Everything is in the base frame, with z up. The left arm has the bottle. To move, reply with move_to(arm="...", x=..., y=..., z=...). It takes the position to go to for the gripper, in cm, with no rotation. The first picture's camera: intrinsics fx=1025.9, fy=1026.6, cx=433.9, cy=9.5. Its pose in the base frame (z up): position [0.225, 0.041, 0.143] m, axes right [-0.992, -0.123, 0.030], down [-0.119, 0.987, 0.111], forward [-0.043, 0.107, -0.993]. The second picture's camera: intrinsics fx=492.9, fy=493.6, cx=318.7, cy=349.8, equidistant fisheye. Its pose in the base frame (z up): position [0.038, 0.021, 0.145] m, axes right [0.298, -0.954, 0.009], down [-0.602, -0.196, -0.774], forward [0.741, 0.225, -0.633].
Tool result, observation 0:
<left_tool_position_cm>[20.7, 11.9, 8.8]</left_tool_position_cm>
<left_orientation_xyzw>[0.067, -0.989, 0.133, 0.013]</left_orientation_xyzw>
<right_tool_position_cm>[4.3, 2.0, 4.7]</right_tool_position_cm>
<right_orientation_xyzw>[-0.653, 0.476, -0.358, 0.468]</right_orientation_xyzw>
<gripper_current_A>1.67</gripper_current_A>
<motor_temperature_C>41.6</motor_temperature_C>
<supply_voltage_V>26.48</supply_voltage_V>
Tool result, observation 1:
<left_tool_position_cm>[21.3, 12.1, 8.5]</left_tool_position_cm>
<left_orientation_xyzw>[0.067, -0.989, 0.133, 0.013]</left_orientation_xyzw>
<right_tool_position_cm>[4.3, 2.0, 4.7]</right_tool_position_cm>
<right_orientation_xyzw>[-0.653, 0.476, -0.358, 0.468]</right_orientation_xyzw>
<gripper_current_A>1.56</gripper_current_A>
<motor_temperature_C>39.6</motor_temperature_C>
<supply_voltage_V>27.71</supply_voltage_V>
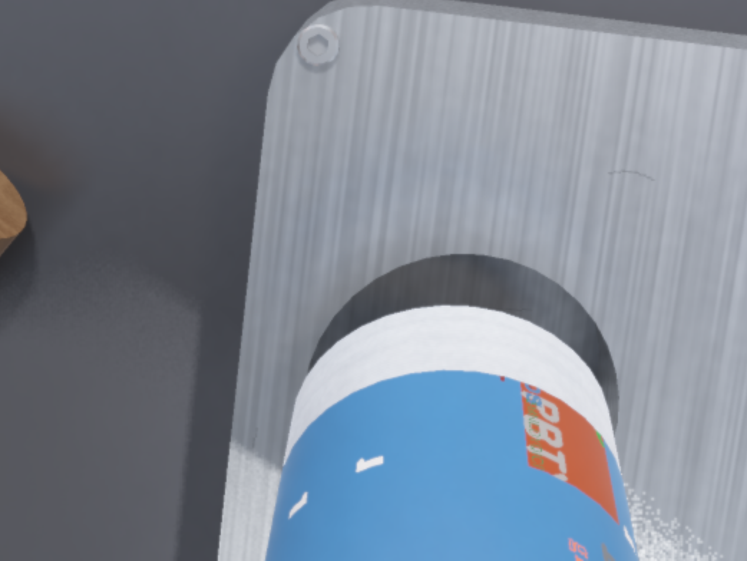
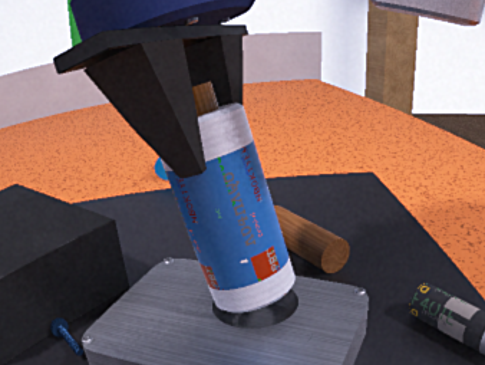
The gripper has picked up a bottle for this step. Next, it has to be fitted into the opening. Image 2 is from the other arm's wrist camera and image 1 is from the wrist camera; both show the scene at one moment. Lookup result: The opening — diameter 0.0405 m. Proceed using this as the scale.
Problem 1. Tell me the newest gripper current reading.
1.56 A

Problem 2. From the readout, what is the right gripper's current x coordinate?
4.3

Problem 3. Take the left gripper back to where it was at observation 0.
move_to(arm="left", x=20.7, y=11.9, z=8.8)
